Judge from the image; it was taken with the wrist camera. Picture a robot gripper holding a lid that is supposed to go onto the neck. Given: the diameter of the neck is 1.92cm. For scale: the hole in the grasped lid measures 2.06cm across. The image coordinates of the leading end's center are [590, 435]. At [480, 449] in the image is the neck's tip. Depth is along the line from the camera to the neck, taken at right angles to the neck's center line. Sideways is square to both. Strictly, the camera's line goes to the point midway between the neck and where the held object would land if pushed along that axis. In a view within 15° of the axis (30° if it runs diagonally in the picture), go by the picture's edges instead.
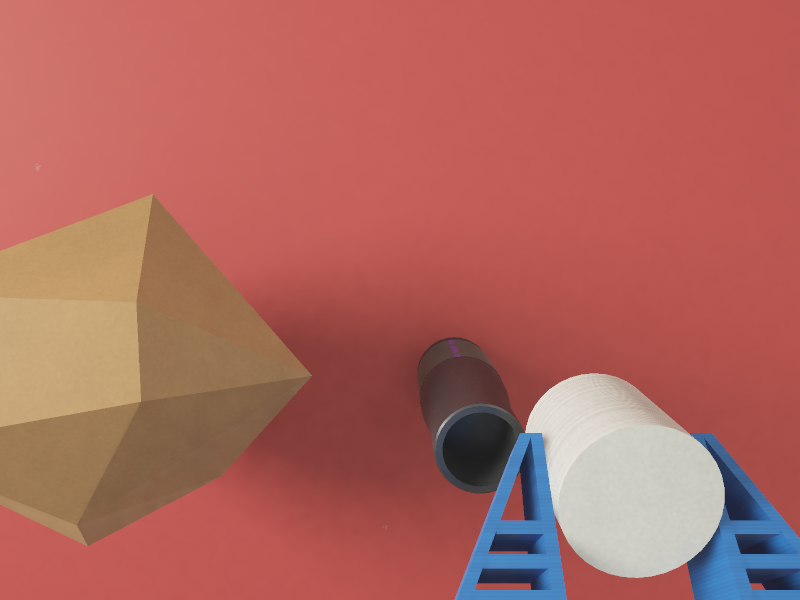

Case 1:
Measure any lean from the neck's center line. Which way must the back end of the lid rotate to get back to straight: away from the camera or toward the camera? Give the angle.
Toward the camera, 3°
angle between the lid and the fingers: 47°
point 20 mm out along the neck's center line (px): [496, 492]
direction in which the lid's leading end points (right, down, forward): [0.00, -0.19, 0.98]
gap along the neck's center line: 6.2 mm
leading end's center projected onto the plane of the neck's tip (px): [580, 425]
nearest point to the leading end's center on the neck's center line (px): [485, 461]
